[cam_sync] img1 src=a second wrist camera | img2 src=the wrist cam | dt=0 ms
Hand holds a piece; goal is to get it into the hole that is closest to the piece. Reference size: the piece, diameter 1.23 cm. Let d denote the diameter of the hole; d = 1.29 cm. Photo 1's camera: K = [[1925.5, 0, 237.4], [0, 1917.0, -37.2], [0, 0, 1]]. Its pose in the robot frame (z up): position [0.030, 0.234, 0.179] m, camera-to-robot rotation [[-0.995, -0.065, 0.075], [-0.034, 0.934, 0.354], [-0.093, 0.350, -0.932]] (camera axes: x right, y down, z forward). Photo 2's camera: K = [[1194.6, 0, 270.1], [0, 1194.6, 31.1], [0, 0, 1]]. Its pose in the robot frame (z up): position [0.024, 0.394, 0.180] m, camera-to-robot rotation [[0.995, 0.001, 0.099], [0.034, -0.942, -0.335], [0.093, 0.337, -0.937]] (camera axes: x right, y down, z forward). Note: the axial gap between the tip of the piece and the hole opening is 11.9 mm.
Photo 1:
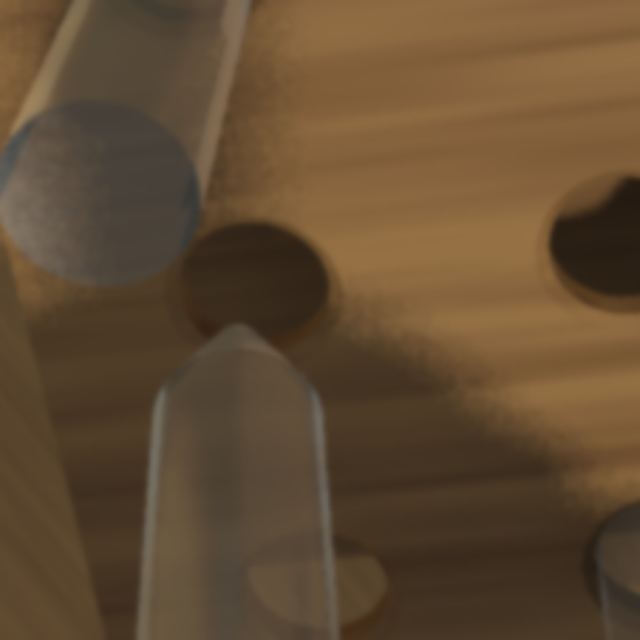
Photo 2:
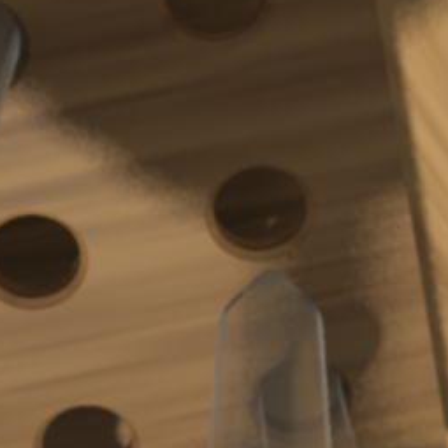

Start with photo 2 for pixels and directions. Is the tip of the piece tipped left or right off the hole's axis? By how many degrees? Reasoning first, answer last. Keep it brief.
Tip at (270, 279)
30 mm back along its center line: (270, 437)
If it were straight, that would be at (297, 435)
The difference has a component of 27.4 px left
At about 9.8 px/mm, that's 27.4 / 9.8 = 2.8 mm
Its rear end leans asin(2.8 / 30) = 5° that way, so its tip points right
=> right, 5°
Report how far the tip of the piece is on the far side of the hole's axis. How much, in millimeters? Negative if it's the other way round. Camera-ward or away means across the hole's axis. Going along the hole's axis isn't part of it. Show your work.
Photo 2: tip at (270, 279), hole at (260, 213)
Photo 1: tip at (237, 341), hole at (253, 296)
Let g be the gap along the axis, d the offset away from photo 2's camera, and s the offset to the right in photo 2
s ≈ -0.3 mm
In photo 2 it looks 8.3 mm out along the axis: 0.48 g + 0.88 d = 8.3
In photo 1 it looks 3.6 mm out along the axis: 0.51 g - 0.82 d + 0.25 s = 3.6
Solving: g = 11.9 mm, d = 2.9 mm
=> 2.9
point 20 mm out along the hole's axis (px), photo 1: (230, 433)
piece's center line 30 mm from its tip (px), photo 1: (237, 592)
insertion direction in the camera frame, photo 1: [0.09, -0.35, 0.93]
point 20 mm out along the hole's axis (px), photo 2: (275, 293)
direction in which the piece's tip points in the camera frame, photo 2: [0.00, -0.34, 0.94]
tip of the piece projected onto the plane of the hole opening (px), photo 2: (262, 232)
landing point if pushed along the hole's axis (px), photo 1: (251, 265)
